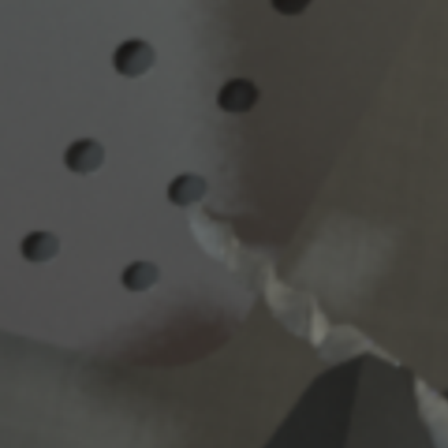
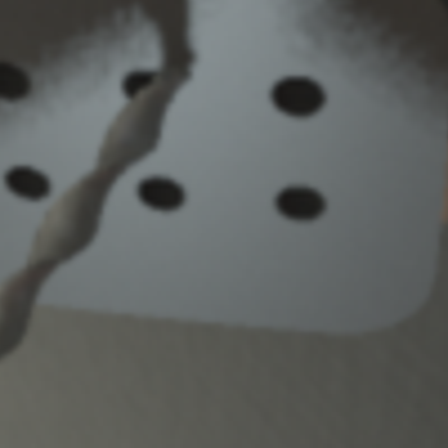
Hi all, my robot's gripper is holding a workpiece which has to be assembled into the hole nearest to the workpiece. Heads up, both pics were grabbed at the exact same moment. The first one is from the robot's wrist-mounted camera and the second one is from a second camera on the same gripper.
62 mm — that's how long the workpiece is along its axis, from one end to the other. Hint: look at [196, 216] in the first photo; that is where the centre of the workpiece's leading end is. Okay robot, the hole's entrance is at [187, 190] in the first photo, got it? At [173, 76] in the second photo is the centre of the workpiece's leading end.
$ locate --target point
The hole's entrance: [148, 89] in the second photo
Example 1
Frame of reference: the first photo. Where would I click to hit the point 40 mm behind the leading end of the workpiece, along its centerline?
[374, 376]
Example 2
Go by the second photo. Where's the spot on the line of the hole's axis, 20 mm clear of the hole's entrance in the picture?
[88, 287]
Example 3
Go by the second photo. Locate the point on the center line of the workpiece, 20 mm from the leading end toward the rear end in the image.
[44, 262]
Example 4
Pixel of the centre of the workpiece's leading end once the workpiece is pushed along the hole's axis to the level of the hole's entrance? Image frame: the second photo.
[175, 71]
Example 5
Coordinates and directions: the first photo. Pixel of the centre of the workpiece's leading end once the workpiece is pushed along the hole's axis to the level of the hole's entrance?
[194, 213]
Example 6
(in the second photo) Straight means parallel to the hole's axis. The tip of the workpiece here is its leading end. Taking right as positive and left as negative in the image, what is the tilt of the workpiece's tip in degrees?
15°
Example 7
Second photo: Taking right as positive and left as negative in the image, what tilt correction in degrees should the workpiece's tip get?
-15°
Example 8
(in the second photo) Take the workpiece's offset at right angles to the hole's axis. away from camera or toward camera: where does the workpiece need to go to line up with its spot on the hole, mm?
away from camera, 2.7 mm
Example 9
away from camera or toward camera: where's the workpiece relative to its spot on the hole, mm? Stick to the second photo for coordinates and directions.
toward camera, 2.7 mm
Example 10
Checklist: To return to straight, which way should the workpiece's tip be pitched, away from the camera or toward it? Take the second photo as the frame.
The tip should be pitched 5° away from the camera.
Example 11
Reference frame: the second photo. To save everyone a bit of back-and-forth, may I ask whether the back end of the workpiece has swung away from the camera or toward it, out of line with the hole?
Away
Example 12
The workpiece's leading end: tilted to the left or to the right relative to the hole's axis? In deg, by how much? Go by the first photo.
Left, 11°
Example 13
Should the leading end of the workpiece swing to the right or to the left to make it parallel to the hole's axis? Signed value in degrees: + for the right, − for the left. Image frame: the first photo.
+11
